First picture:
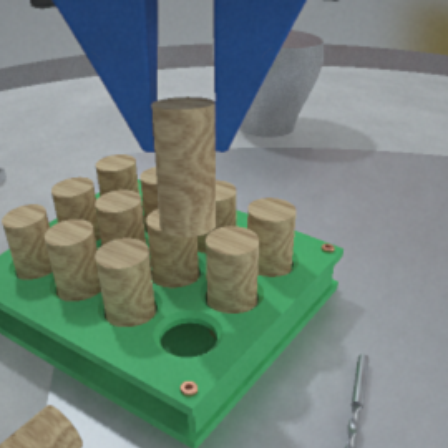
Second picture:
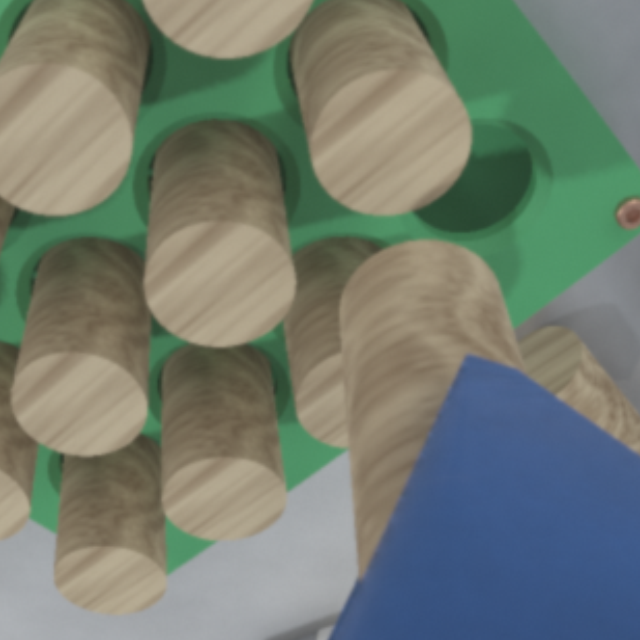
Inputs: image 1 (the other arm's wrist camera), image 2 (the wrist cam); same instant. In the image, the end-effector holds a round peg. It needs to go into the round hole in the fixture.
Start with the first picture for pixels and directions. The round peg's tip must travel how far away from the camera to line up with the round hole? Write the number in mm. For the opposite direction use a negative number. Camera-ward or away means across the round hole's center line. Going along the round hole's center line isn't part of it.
-17
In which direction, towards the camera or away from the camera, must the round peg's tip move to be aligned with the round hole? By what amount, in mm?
17 mm towards
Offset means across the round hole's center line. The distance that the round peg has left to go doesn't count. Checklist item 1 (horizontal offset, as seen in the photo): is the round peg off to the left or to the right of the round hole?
Right
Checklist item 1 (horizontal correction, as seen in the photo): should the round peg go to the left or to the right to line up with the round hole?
Left
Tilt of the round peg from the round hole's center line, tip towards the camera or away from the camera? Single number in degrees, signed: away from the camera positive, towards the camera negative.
-6
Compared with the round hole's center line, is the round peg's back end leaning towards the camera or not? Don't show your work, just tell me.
no
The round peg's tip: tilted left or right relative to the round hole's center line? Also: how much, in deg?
1 degree left
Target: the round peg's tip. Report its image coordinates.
[187, 224]
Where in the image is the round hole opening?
[188, 332]
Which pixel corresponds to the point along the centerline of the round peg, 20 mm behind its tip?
[185, 170]
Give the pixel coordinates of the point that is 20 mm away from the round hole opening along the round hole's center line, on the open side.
[185, 289]
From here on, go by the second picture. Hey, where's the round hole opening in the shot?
[476, 191]
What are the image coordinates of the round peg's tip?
[421, 309]
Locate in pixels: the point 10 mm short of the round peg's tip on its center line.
[431, 362]
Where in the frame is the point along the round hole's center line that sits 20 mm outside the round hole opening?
[512, 262]
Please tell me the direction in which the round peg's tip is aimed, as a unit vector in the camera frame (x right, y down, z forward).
[-0.15, -0.49, 0.86]
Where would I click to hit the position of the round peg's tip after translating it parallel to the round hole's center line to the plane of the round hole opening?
[373, 168]
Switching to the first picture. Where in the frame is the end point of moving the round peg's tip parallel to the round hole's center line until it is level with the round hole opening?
[191, 302]
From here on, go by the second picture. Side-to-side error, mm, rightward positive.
-13 mm
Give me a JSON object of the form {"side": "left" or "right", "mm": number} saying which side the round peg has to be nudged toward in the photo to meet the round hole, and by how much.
{"side": "right", "mm": 13}
